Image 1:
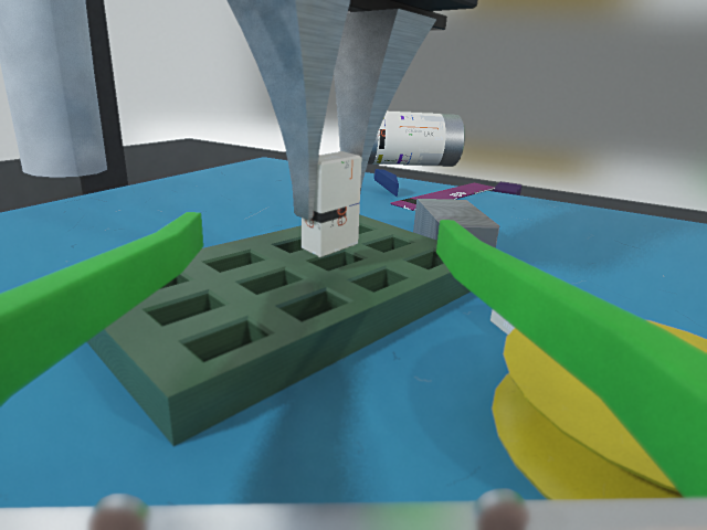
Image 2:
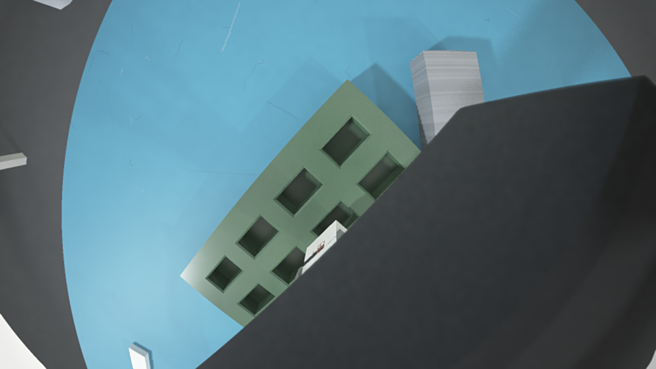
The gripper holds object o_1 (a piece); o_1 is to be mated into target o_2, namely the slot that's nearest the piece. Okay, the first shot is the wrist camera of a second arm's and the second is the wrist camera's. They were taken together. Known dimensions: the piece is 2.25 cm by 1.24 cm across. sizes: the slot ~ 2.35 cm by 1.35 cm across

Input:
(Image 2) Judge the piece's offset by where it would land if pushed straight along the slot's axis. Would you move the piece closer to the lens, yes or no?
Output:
Yes
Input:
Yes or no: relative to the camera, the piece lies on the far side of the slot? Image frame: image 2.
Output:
Yes
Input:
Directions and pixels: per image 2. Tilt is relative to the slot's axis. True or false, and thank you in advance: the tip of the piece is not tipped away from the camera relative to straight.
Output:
True
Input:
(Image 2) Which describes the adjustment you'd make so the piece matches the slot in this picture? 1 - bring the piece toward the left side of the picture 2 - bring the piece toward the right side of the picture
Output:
2
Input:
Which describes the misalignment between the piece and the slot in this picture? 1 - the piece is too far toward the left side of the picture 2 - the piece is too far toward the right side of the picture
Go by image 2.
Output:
1
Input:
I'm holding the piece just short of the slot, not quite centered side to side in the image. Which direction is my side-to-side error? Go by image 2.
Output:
Leftward.
